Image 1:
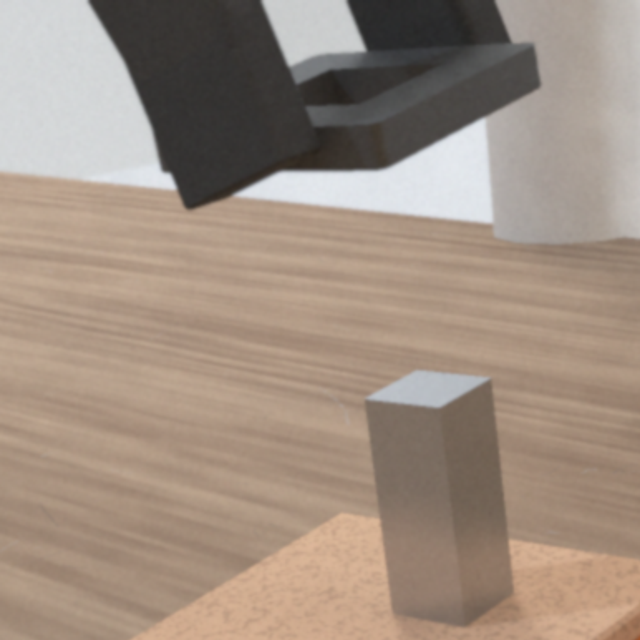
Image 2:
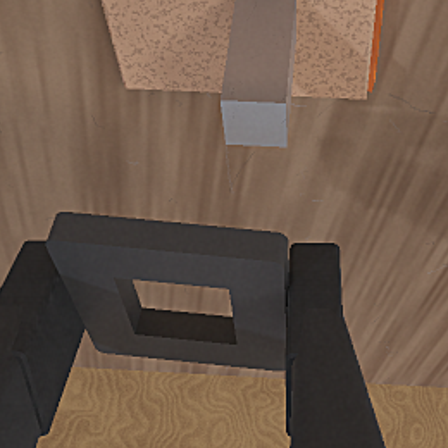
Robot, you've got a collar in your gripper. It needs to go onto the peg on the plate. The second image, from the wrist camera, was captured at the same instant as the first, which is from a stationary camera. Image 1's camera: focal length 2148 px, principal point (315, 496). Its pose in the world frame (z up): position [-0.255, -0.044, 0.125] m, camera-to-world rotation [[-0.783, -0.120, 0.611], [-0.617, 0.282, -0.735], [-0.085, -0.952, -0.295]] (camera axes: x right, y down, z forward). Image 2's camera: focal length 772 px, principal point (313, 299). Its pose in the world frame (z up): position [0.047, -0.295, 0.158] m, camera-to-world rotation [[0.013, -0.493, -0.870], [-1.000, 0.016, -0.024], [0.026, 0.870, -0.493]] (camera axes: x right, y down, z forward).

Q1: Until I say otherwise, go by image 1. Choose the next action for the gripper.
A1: Tilt the collar's rear end 4 degrees right, pivoting on its leading end. Move the collar 6 mm right and 7 mm away from the camera. Then push it straight on.

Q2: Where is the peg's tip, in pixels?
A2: (427, 388)

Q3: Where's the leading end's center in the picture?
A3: (352, 129)

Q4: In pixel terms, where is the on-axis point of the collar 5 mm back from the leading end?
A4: (345, 93)

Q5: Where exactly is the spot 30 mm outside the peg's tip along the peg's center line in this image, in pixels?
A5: (403, 185)

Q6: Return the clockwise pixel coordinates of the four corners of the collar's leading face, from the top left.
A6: (155, 174), (325, 94), (547, 85), (384, 172)

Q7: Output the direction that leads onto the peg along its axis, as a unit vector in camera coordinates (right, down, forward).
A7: [0.13, 0.93, 0.35]

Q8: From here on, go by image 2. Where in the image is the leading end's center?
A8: (185, 285)

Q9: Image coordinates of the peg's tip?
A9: (254, 124)

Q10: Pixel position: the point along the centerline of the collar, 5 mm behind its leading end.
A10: (180, 308)

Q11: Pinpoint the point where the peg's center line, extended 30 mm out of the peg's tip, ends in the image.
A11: (240, 243)

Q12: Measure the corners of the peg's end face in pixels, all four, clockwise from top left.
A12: (220, 100), (285, 103), (286, 147), (225, 144)

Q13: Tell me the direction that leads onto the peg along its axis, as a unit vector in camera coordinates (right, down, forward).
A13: [0.05, -0.87, 0.49]

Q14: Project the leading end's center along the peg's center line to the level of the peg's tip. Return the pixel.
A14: (210, 120)

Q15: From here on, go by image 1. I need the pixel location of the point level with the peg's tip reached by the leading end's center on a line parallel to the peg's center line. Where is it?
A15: (387, 408)
